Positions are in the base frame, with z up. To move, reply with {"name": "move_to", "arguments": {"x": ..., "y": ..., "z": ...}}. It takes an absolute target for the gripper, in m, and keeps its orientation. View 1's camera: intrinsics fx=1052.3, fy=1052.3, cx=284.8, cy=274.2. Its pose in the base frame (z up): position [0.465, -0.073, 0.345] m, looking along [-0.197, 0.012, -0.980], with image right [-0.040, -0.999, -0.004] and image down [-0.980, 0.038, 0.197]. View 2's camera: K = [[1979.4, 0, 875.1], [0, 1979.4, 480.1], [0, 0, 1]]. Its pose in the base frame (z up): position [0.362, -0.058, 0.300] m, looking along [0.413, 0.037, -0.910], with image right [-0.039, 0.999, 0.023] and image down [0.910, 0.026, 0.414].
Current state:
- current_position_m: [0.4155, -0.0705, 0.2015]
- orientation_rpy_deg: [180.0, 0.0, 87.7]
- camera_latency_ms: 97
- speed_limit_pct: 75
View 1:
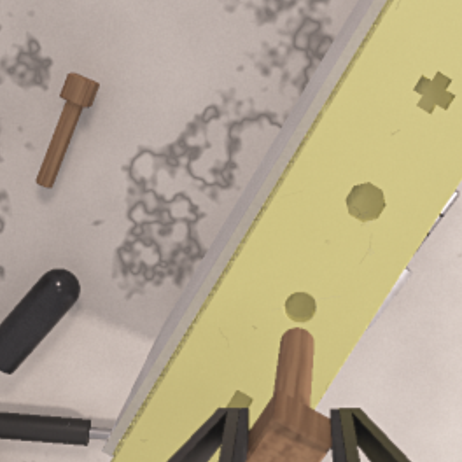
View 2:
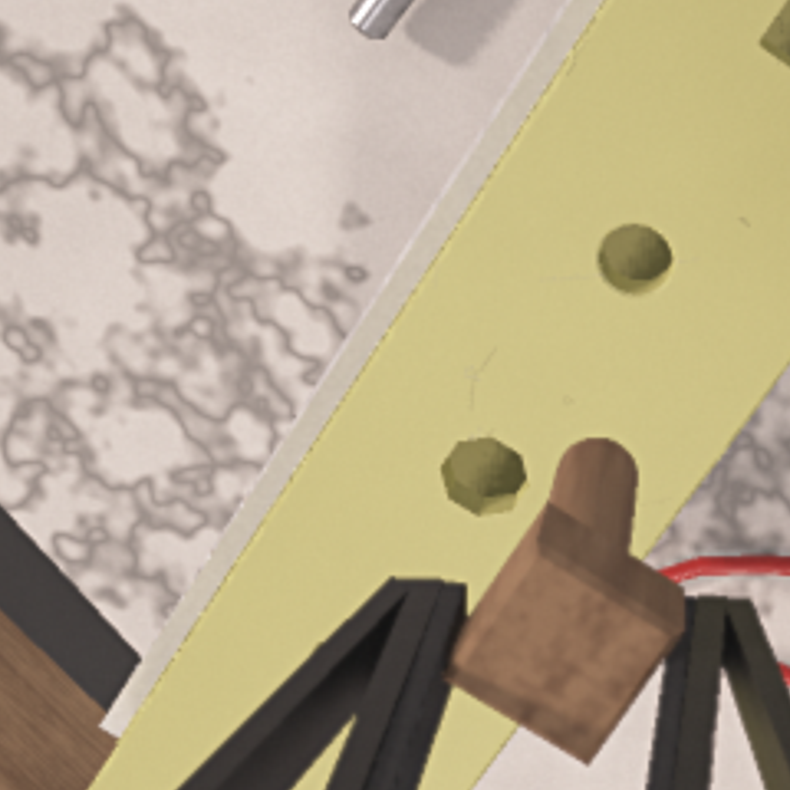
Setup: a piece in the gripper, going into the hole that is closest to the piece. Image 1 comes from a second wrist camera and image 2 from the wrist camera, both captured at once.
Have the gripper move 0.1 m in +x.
{"name": "move_to", "arguments": {"x": 0.5155, "y": -0.0705, "z": 0.2015}}

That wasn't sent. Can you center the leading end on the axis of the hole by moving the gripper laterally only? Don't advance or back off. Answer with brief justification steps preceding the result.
Now at [0.4155, -0.0705, 0.2015]
Move by [-0.0031, -0.0007, 0.0000]
x: 0.4155 - 0.0031 = 0.4124
y: -0.0705 - 0.0007 = -0.0712
z: 0.2015 + 0.0000 = 0.2015
Answer: {"name": "move_to", "arguments": {"x": 0.4124, "y": -0.0712, "z": 0.2015}}
